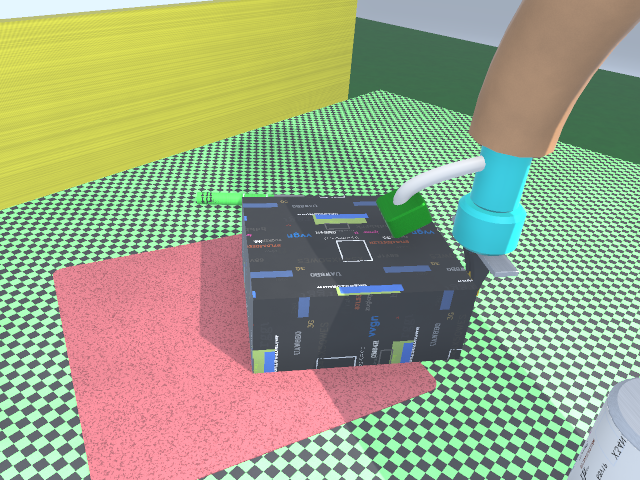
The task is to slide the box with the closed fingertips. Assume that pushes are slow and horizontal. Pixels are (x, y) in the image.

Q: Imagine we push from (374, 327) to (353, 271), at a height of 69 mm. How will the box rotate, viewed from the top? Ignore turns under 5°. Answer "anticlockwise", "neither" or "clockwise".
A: neither
